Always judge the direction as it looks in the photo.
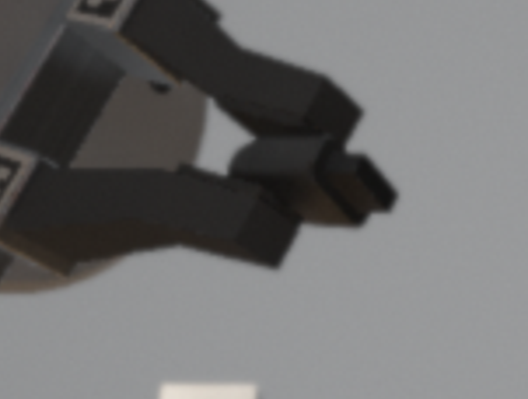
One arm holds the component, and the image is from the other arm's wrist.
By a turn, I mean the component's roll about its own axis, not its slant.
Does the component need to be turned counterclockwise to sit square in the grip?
Yes
